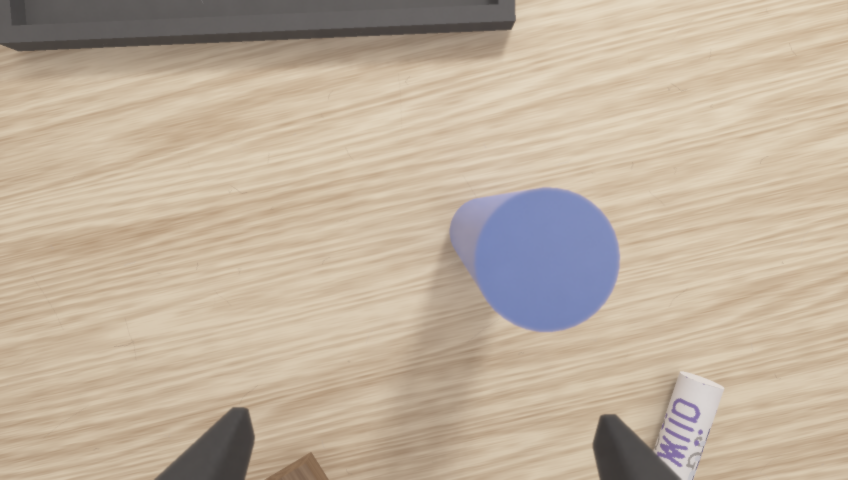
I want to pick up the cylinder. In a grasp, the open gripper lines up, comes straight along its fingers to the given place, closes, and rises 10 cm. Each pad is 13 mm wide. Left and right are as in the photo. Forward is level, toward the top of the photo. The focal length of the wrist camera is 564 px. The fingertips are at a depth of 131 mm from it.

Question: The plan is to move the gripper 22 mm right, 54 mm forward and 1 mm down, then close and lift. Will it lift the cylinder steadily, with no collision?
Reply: Yes.
